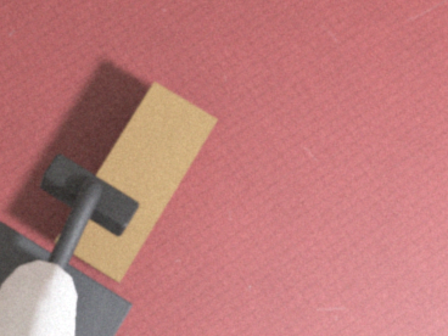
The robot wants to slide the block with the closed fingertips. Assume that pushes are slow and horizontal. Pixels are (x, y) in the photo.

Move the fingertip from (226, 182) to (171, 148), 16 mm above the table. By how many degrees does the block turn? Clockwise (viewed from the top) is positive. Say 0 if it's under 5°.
-17
